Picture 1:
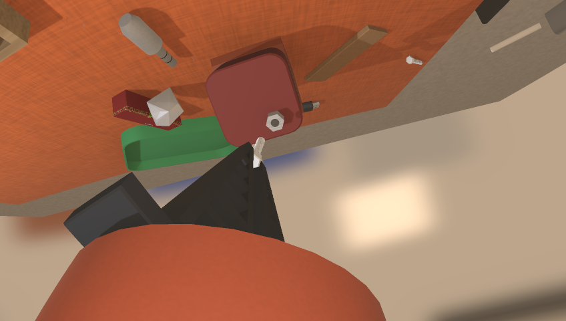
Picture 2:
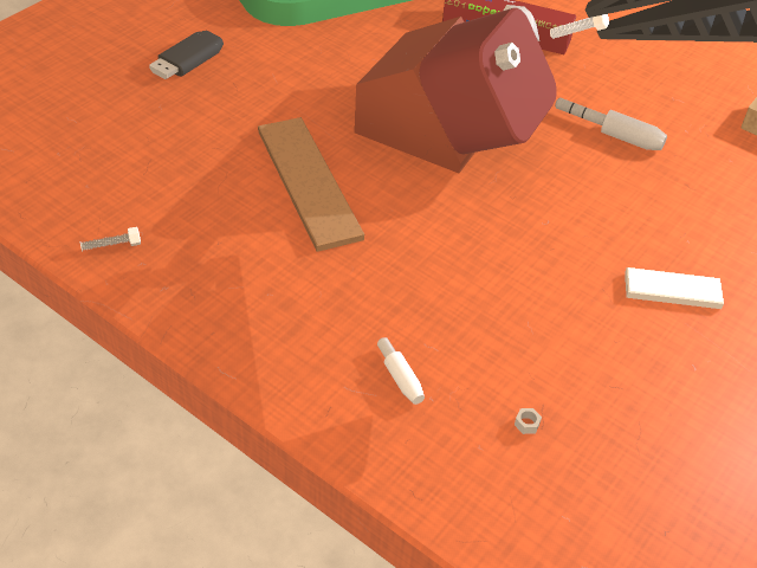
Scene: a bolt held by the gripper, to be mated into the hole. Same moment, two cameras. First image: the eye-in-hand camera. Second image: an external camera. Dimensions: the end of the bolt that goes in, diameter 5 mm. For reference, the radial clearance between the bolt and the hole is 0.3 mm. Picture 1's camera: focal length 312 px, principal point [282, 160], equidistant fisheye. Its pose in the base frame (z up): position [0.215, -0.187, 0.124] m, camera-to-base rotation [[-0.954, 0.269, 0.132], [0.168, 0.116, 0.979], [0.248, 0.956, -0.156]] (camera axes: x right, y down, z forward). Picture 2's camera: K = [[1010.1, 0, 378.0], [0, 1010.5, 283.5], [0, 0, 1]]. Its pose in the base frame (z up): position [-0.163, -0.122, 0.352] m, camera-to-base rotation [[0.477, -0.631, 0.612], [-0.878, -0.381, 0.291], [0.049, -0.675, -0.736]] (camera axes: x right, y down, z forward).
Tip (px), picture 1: [261, 140]
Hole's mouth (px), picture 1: [275, 122]
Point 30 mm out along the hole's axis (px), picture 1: [273, 141]
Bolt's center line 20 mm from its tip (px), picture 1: [255, 155]
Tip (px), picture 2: [551, 33]
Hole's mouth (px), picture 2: [513, 54]
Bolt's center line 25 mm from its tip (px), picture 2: [600, 19]
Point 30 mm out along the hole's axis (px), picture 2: [567, 41]
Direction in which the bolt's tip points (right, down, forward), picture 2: [-0.81, 0.12, 0.58]
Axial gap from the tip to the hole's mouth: 1.85 cm
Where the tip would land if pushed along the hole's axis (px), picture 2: [519, 42]
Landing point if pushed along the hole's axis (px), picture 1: [262, 129]
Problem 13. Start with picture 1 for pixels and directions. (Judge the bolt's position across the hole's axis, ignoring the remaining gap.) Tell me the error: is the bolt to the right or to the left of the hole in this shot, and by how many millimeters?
To the left, 7.3 millimeters
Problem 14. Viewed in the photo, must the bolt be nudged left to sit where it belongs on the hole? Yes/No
No
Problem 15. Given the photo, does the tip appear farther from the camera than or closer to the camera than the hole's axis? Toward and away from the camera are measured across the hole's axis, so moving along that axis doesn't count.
Farther
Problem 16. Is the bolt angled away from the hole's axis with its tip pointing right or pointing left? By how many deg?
Right, 6°
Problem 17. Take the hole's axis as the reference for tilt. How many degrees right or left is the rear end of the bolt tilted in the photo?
6° left.
